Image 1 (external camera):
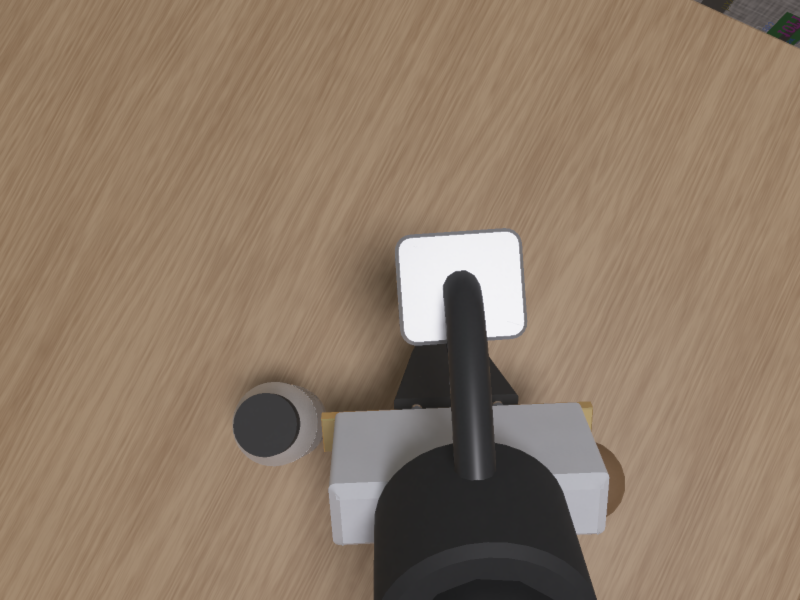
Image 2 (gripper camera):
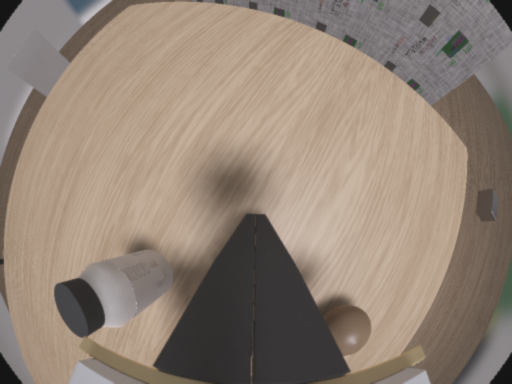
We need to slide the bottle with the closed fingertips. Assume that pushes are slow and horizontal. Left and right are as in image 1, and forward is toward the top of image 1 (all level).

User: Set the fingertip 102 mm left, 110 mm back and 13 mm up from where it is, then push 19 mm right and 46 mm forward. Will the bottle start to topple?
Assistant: No
